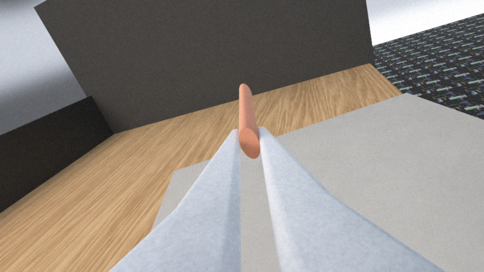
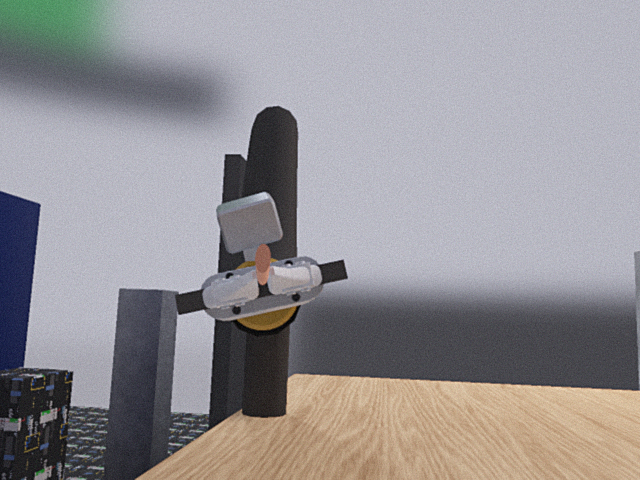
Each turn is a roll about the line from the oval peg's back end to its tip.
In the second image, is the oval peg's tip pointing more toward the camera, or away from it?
toward

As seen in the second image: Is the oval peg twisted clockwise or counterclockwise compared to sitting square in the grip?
clockwise
